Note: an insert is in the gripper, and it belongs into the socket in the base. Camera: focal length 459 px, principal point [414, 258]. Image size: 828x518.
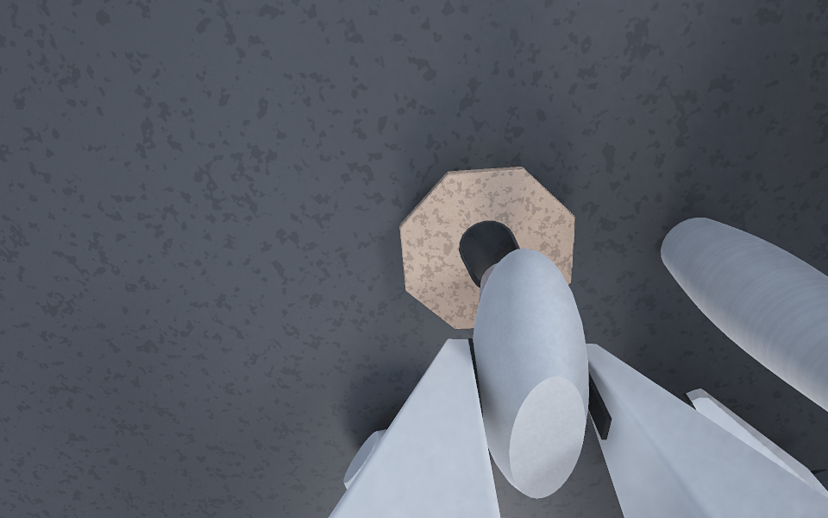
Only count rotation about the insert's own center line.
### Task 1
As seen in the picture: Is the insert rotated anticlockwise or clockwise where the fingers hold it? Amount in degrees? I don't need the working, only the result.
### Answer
0.0°
